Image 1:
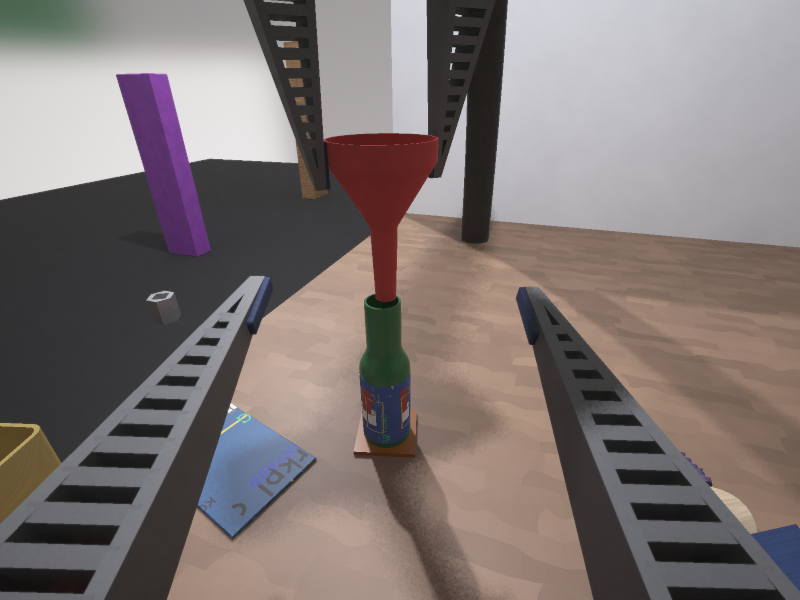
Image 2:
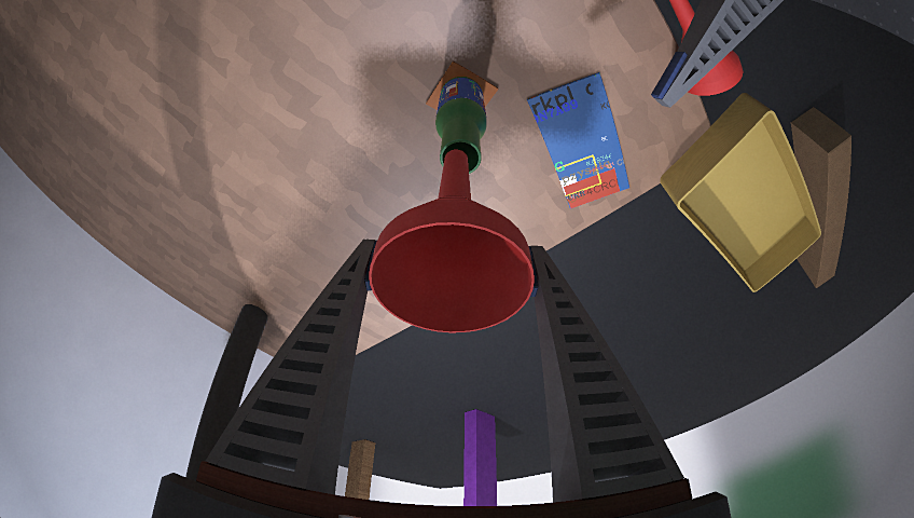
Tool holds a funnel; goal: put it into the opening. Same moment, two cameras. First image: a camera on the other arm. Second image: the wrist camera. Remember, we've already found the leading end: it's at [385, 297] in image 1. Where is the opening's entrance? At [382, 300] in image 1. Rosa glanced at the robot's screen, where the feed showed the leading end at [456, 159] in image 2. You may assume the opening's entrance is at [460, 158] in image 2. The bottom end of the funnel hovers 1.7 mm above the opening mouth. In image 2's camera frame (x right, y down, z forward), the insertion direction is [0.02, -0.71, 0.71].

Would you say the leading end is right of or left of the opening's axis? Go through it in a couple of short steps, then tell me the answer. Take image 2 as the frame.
Leading end at [456, 159], opening at [460, 158]
Gap along the axis ≈ 1.7 mm
Pushed straight in, it lands at [456, 158]
Its miss has a component of 4.3 px left
Scale that way ≈ 1.96 px/mm
Offset = 4.3 / 1.96 = 2.2 mm
Answer: Left
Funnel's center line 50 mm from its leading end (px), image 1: [383, 210]
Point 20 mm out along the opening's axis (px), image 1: [381, 268]
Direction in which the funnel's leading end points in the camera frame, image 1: [0.01, 0.88, 0.47]
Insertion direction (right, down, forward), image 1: [0.01, 0.88, 0.47]
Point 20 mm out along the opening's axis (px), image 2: [460, 178]
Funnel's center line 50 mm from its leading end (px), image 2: [453, 221]
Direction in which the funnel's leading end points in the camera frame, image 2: [0.02, -0.71, 0.71]
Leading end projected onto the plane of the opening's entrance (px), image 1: [385, 299]
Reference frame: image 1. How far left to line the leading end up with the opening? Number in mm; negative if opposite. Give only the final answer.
2.0
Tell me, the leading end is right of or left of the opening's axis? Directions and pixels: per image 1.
Right
